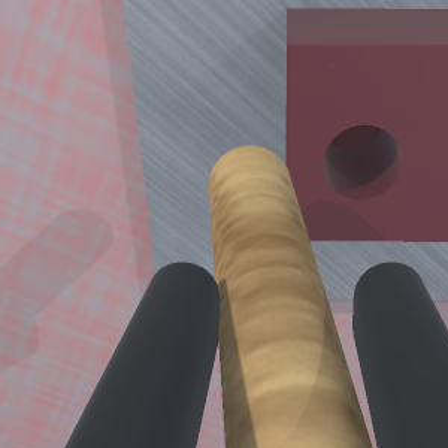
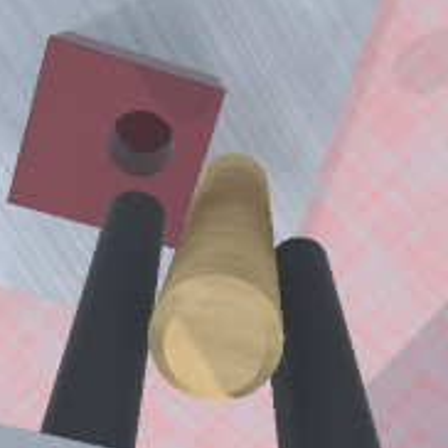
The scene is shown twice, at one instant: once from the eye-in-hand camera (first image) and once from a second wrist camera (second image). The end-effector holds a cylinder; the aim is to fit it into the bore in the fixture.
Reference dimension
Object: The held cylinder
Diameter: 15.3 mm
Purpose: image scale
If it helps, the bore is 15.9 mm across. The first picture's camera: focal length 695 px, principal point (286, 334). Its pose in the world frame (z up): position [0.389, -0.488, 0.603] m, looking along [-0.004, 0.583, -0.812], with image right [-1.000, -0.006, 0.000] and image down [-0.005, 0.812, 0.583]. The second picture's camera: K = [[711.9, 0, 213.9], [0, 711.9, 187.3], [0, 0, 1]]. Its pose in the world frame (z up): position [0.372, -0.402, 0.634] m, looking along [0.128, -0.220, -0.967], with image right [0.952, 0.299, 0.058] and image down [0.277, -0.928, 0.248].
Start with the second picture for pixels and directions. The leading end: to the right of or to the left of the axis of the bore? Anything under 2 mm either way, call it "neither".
right
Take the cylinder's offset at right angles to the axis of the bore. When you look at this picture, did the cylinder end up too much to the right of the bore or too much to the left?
right
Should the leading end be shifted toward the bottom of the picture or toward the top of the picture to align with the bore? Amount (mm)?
up, 7.5 mm
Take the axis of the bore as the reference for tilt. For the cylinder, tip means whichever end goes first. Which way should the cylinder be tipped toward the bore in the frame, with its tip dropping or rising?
rising
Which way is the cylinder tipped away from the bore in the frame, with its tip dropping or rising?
dropping
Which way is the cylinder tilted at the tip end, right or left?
Right
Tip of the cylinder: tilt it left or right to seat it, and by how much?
Left by 6°
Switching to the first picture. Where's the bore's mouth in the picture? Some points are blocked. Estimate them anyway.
(362, 163)
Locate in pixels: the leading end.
(249, 181)
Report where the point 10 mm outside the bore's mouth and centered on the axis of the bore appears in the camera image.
(367, 183)
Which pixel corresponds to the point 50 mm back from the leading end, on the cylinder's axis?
(277, 334)
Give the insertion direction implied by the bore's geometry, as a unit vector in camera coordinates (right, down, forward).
[0.00, -0.58, 0.81]
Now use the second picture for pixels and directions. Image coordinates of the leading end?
(234, 185)
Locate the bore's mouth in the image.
(140, 144)
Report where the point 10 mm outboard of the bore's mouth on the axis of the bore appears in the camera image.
(138, 152)
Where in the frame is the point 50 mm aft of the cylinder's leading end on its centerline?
(225, 253)
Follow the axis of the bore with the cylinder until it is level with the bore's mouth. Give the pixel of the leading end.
(230, 174)
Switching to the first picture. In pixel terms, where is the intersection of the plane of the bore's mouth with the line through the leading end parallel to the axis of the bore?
(251, 159)
